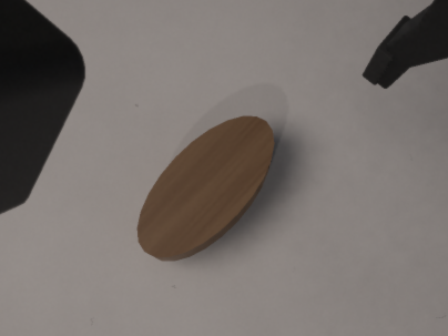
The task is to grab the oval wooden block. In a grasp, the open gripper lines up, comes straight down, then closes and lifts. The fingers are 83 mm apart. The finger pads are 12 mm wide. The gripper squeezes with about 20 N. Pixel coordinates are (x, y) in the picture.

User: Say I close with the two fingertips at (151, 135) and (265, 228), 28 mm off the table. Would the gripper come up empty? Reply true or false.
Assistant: false
